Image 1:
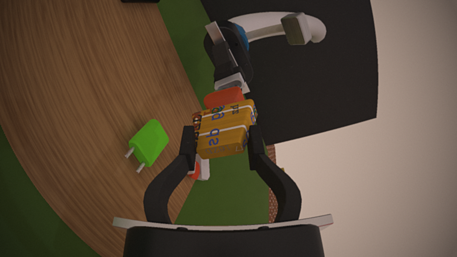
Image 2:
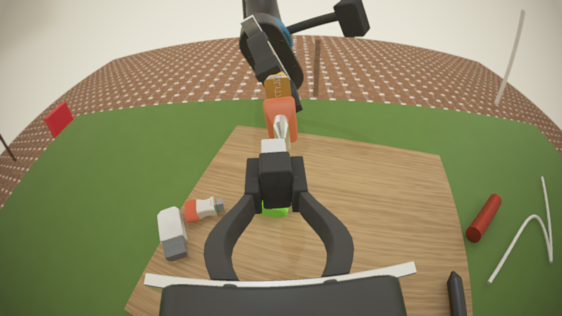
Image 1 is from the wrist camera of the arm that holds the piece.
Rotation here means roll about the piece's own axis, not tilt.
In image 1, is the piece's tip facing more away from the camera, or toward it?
away
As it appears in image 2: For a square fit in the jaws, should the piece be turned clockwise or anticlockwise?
anticlockwise
